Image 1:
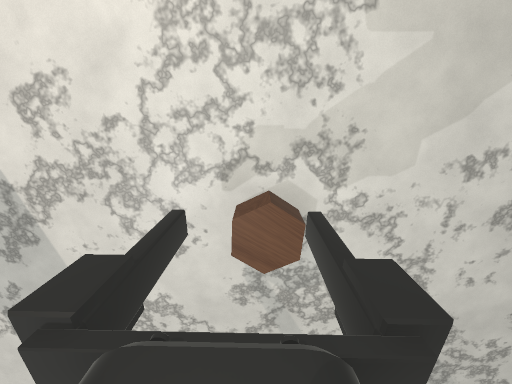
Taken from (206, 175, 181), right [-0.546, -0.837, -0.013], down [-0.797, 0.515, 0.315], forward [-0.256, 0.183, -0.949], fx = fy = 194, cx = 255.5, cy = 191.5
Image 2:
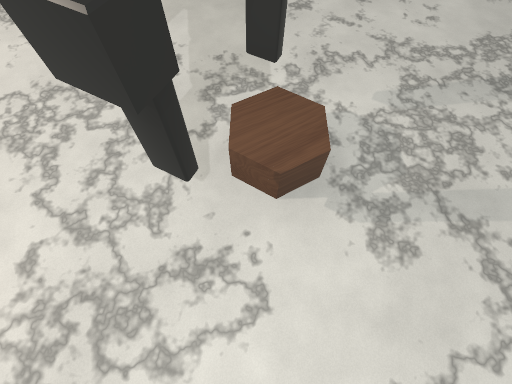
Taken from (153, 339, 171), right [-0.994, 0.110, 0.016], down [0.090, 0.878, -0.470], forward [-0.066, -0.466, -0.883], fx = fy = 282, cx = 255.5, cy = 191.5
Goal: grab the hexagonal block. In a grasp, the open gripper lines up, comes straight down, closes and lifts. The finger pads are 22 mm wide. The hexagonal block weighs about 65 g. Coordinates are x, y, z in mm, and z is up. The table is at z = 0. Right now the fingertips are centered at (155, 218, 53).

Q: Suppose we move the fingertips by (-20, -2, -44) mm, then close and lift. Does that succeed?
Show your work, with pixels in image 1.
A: Open fingertips: (217, 215) and (306, 217)
Their height above the table: 8 mm
Way in: clear.
The fingers overlap it by 24 mm from their tips.
Width at the pads: 62 mm
Once gripped, the pads press on it head-on.
Weight: about 65 g
Center of mass: (266, 231), 13 mm horizontally from the middle of where it's gripped
The pads can hold that.
Answer: Yes.
